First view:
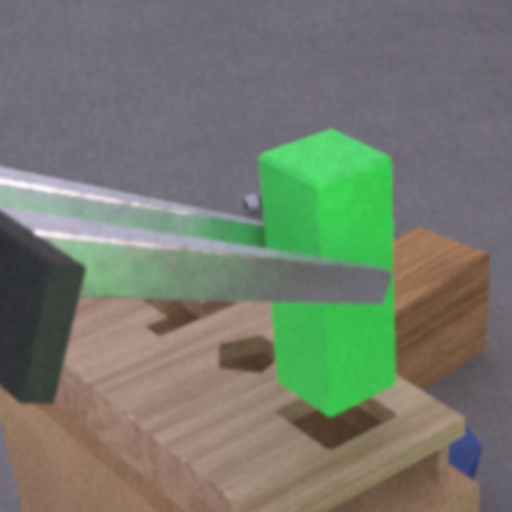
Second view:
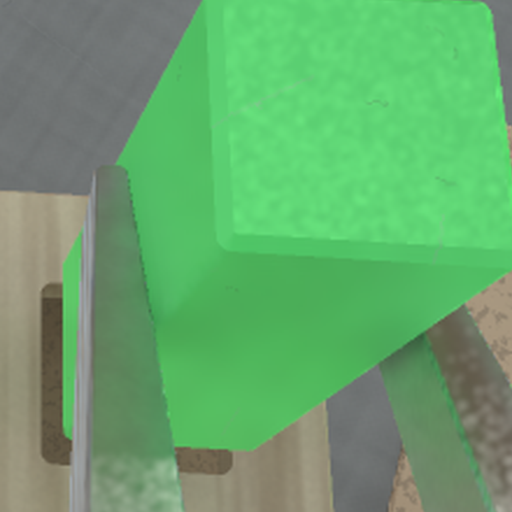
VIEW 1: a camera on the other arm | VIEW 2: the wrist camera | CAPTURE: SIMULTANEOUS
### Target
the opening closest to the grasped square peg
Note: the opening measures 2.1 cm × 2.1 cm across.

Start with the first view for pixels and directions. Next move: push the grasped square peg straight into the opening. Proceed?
Yes. It's lined up and straight, so push it straight in.
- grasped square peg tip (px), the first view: (336, 385)
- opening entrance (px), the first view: (336, 413)
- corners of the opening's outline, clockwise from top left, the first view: (273, 411), (342, 378), (399, 415), (329, 451)
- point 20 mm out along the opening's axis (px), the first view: (332, 341)
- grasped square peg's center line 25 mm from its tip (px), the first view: (331, 290)
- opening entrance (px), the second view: (134, 376)
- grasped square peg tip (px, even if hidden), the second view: (156, 354)
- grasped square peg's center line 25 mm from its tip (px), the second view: (225, 274)
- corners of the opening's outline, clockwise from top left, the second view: (40, 281), (224, 293), (233, 475), (40, 463)
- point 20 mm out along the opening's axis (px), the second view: (182, 322)
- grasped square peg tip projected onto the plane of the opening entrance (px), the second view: (137, 374)
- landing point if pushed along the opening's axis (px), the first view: (338, 413)
